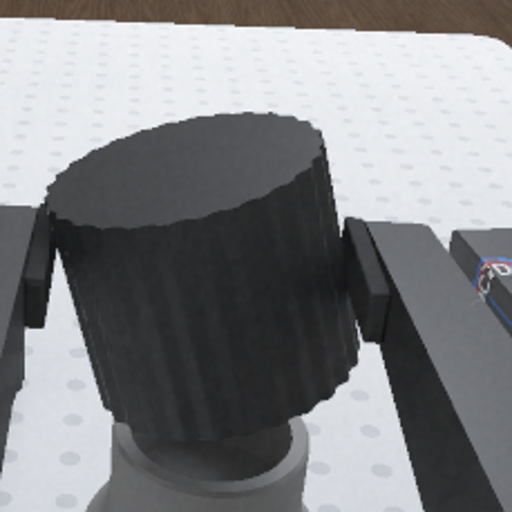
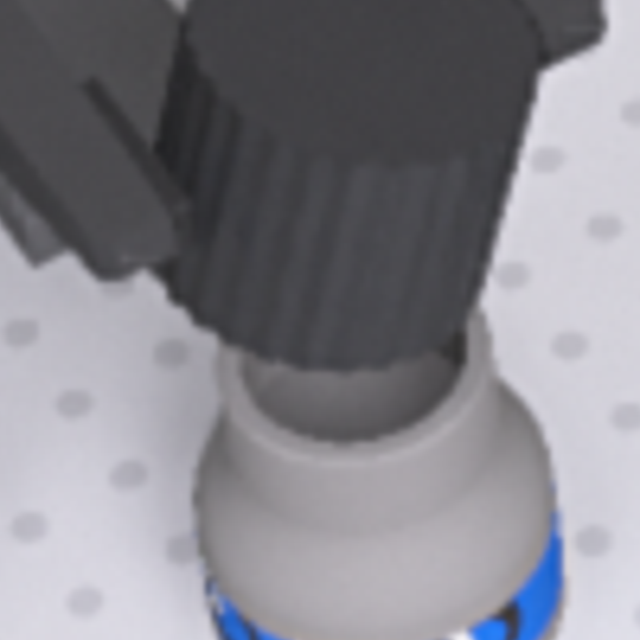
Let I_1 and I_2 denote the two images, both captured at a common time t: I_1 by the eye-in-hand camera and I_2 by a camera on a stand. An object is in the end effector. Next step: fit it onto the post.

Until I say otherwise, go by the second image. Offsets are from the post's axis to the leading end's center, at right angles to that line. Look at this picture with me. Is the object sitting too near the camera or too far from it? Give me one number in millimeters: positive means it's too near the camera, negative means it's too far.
-2.8 mm

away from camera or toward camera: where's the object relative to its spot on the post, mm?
away from camera, 2.8 mm

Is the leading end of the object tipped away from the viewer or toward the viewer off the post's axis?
Toward

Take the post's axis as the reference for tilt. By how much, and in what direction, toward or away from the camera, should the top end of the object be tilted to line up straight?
3° toward the camera

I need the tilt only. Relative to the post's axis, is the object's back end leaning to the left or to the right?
Right
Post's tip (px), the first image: (210, 428)
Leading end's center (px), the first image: (226, 362)
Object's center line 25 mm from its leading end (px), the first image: (181, 167)
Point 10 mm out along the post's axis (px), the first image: (217, 361)
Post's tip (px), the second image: (353, 353)
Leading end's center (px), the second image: (313, 244)
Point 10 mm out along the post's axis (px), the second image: (342, 281)
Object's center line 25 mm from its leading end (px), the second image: (364, 40)
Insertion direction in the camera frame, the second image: [0.03, 0.66, 0.75]
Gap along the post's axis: 12.2 mm
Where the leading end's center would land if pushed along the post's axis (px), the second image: (326, 333)
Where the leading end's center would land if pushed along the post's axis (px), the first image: (218, 445)
